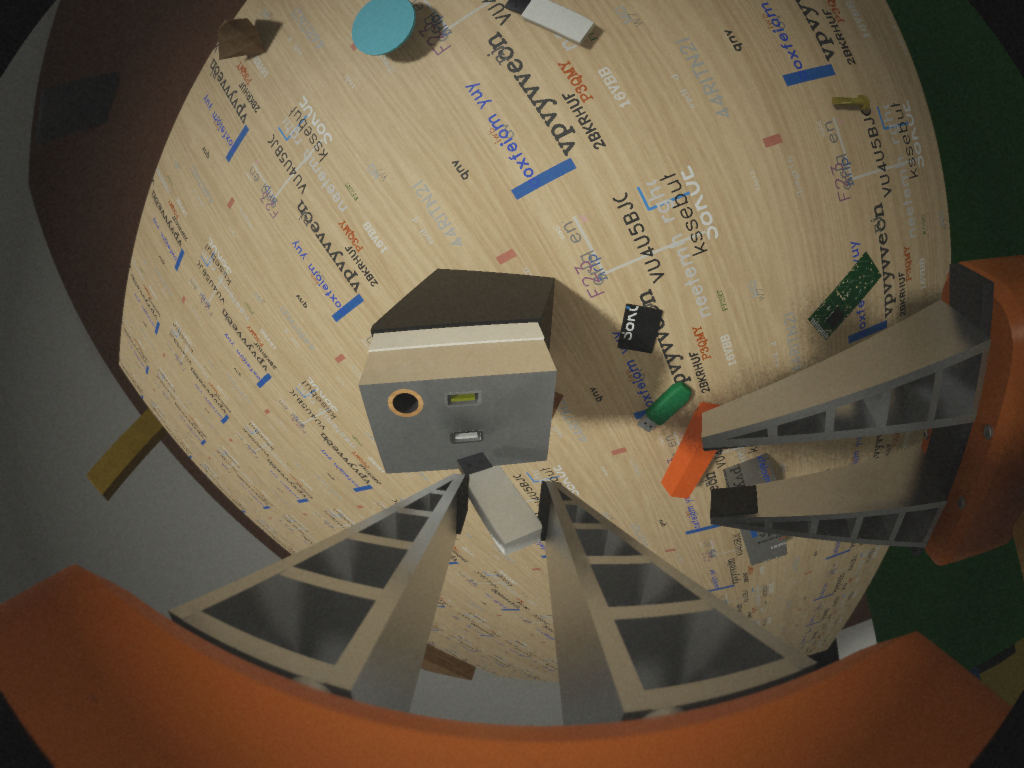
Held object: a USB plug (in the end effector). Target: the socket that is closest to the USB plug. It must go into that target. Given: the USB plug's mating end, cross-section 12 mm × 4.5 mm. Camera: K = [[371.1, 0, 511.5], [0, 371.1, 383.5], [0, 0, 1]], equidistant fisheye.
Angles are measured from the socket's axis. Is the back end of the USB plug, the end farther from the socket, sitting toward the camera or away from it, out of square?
Toward the camera
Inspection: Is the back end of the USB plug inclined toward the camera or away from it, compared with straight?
The back end is inclined 5° toward the camera.
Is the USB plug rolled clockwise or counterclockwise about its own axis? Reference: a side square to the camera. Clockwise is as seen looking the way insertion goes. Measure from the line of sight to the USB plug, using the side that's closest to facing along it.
Clockwise
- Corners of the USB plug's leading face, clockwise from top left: (456, 459), (482, 451), (482, 459), (457, 467)
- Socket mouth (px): (466, 437)
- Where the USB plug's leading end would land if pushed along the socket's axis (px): (468, 444)
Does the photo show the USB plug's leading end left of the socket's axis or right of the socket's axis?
Right
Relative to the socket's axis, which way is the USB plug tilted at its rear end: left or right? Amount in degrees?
20° right
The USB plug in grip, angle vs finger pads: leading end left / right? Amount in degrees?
30° left
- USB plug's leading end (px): (470, 459)
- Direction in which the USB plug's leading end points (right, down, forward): [-0.47, -0.47, 0.75]
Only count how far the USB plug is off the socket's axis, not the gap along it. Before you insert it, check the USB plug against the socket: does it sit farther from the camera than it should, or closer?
Farther
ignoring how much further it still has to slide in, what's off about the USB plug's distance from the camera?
it's too far
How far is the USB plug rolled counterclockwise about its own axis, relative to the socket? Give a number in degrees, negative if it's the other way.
-3
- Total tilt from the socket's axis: 20°
